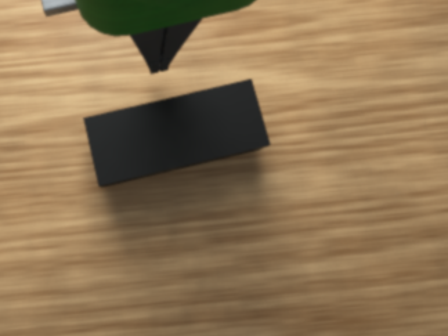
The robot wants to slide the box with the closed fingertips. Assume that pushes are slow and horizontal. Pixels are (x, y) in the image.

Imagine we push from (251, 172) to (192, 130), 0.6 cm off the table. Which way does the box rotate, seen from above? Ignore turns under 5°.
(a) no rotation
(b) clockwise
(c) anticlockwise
c
